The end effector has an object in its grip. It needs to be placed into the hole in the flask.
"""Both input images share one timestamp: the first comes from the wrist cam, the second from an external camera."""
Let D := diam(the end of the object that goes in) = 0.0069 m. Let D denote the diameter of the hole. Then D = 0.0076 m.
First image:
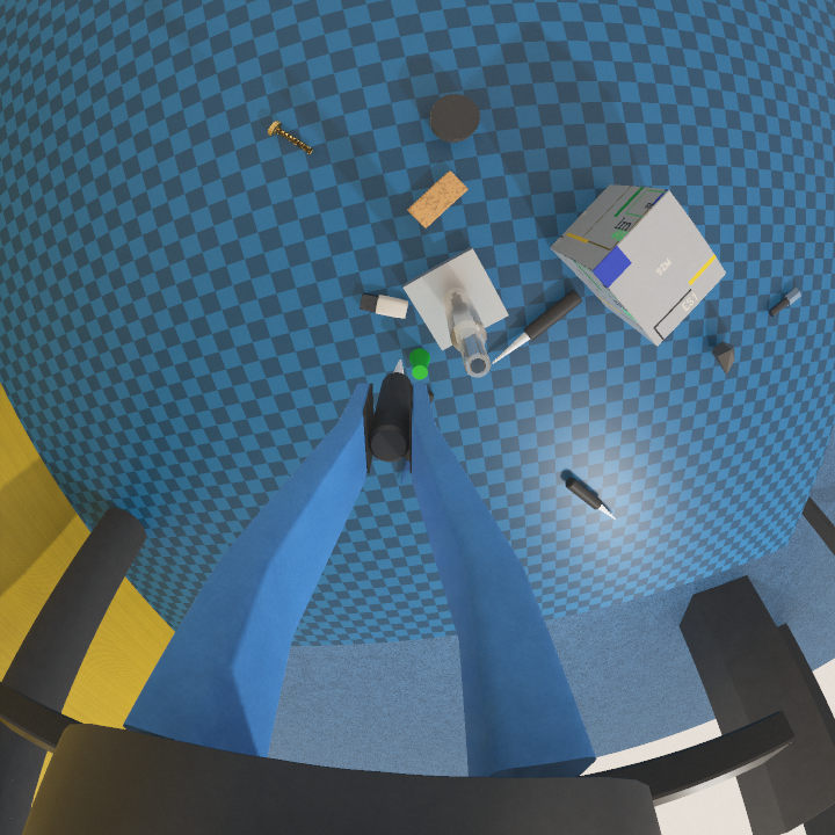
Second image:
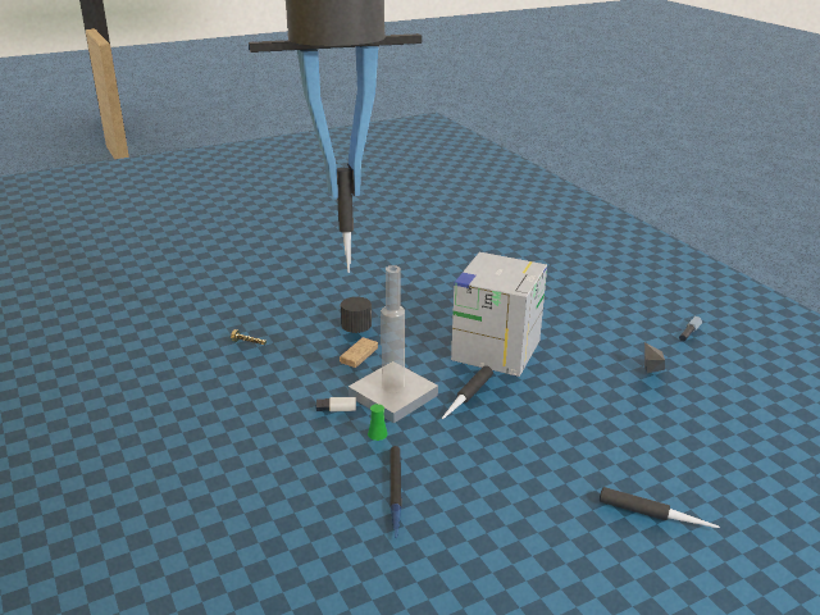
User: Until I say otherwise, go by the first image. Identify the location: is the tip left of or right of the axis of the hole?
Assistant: left
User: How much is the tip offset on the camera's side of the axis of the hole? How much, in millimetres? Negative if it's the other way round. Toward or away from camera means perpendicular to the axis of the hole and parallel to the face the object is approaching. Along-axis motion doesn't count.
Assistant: 7
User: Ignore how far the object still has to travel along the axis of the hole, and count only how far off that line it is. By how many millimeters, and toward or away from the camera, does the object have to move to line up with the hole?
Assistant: 7 mm away from the camera.
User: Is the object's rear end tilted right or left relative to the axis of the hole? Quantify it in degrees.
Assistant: 1° right
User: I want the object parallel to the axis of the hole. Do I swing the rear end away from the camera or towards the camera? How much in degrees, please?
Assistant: 7° away
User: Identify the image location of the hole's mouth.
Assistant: (477, 365)
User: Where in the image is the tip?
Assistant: (400, 361)
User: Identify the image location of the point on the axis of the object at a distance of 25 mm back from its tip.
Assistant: (397, 377)
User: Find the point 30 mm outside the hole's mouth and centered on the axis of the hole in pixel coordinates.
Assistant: (486, 395)
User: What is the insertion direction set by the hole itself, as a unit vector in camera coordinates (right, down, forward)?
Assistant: [0.00, -0.51, 0.86]
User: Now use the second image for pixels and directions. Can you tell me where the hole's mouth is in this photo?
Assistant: (393, 268)
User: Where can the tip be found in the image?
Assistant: (349, 272)
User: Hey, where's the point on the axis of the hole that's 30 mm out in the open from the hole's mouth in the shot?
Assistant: (392, 235)
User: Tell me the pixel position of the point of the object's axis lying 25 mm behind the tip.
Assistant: (347, 243)
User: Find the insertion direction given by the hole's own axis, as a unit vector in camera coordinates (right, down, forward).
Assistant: [-0.01, 0.87, 0.49]
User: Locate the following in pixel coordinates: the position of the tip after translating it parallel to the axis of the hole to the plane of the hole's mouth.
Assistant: (349, 272)
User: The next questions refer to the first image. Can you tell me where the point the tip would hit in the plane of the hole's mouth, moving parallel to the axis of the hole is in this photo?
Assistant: (400, 360)
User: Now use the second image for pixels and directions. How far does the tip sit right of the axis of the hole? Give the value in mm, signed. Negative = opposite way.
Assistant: -36
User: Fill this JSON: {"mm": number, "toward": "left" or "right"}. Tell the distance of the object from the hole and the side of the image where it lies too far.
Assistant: {"mm": 36, "toward": "left"}
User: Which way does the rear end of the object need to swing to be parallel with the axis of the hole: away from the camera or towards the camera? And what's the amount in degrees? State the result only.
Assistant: 7° towards
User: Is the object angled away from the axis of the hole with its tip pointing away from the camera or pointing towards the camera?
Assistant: towards
